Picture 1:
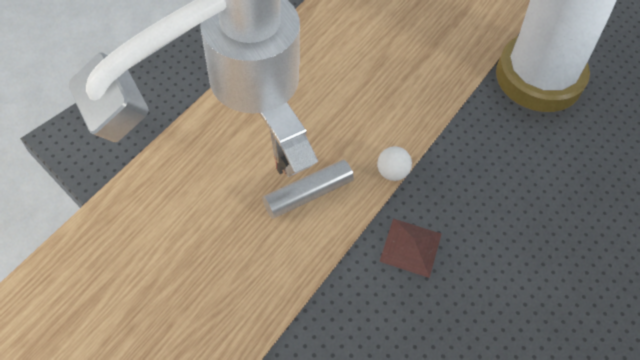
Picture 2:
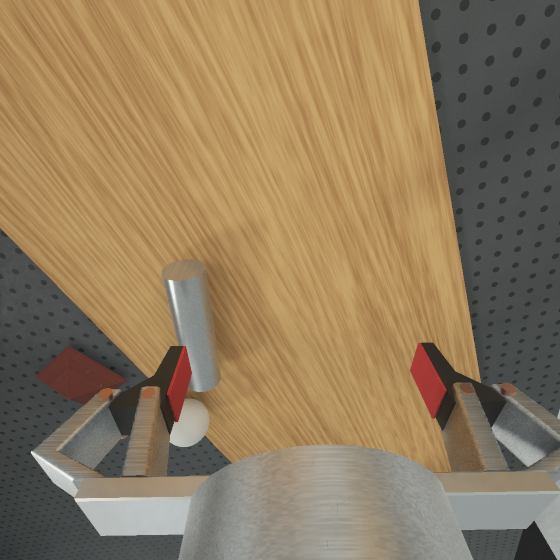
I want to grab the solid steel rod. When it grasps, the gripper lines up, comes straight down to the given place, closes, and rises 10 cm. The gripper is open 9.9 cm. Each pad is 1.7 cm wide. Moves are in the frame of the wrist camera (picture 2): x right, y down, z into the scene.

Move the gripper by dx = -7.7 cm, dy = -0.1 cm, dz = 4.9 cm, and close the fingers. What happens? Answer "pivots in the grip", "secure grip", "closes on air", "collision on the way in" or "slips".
secure grip

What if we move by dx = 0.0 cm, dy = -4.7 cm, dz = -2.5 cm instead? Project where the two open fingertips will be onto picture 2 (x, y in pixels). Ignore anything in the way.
(169, 245) and (442, 242)

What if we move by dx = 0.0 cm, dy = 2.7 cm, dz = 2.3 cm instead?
(202, 400) and (394, 398)

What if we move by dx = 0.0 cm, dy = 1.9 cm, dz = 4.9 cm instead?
(212, 371) and (379, 369)

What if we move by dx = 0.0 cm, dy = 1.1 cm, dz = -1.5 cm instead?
(178, 397) and (429, 394)

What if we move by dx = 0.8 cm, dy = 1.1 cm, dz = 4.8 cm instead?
(225, 358) and (392, 356)

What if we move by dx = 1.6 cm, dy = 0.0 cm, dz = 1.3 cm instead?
(230, 353) and (435, 350)

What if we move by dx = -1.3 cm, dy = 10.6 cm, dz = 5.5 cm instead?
(193, 510) and (355, 508)

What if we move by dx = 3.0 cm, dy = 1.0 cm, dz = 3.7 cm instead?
(261, 362) and (439, 359)
